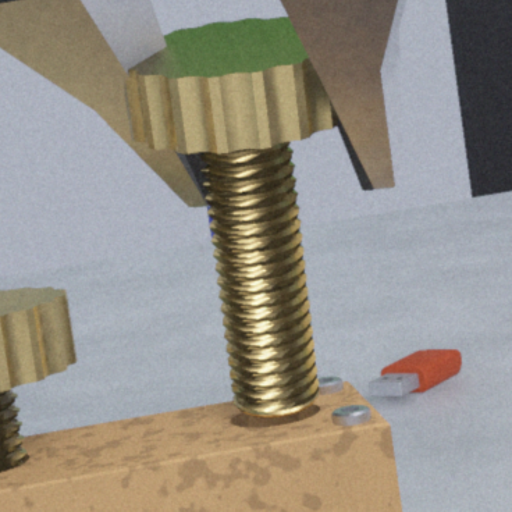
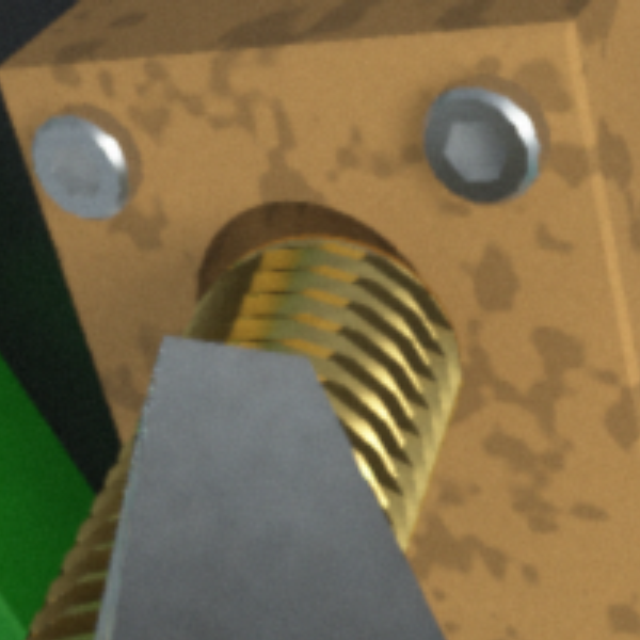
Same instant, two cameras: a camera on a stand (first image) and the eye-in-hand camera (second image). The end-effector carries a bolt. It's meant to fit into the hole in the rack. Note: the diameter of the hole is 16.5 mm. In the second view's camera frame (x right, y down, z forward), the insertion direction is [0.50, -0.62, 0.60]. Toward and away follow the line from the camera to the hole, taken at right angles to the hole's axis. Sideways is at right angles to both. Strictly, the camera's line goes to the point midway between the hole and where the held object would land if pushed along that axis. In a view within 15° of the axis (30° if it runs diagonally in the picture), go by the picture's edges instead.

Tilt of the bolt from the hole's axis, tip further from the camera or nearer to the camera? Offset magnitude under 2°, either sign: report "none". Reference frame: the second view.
further
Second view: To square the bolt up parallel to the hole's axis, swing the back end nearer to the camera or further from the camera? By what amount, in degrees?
11.0° further
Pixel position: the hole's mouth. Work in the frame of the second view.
(319, 329)
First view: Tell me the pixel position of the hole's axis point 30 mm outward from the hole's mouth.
(251, 251)
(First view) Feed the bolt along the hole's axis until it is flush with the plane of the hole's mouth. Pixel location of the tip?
(279, 417)
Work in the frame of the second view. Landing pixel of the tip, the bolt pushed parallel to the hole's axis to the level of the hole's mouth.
(356, 323)
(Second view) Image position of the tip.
(328, 354)
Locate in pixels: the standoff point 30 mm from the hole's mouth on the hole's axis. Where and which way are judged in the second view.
(50, 630)
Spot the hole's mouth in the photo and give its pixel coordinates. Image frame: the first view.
(275, 414)
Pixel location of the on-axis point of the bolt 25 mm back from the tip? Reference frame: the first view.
(260, 269)
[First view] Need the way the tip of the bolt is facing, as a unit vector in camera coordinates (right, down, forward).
[0.11, 0.94, 0.32]
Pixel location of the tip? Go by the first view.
(276, 398)
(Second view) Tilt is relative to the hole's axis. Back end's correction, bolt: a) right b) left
b
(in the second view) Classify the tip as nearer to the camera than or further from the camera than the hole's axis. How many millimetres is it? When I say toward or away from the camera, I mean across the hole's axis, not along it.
2 mm nearer
